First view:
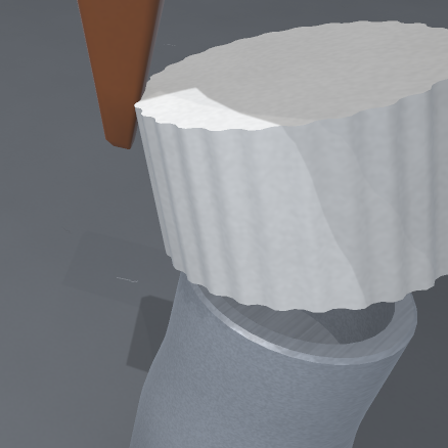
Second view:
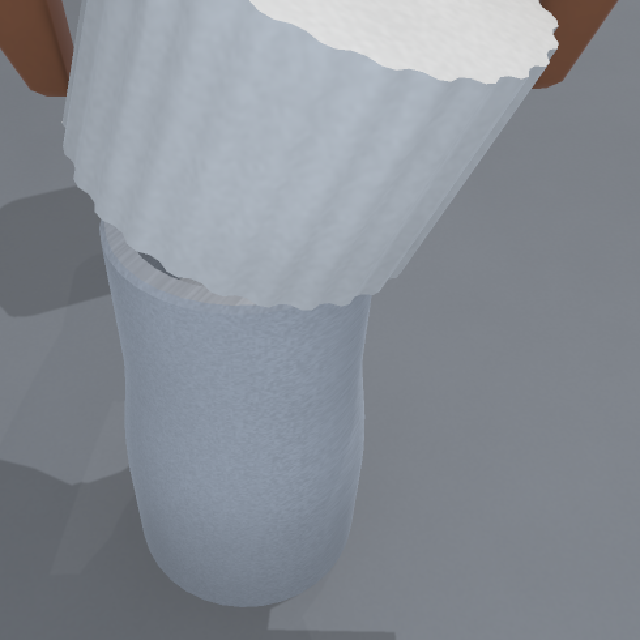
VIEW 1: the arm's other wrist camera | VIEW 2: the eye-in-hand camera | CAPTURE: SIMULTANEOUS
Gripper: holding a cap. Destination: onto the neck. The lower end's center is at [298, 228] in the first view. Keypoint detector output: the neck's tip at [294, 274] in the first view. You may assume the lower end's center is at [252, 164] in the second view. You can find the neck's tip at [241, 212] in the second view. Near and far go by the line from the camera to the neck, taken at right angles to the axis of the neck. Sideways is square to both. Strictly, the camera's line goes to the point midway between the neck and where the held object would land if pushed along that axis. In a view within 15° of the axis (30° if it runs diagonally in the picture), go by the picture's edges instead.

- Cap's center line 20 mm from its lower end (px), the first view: [283, 92]
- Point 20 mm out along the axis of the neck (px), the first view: [340, 157]
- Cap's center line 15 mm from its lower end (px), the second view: [310, 24]
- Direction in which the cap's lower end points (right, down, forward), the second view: [-0.35, 0.58, 0.74]
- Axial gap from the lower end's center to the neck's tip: 6.9 mm
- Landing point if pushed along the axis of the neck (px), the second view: [252, 222]
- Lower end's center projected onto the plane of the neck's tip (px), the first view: [285, 265]
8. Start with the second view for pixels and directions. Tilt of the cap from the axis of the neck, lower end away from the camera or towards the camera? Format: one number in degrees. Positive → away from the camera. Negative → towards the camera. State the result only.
+6
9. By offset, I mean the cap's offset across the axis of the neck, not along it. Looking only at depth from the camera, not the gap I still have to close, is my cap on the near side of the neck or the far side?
It's on the near side.
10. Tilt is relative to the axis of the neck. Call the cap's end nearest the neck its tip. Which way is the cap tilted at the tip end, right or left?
Left
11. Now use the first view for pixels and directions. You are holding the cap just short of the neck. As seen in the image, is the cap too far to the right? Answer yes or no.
No
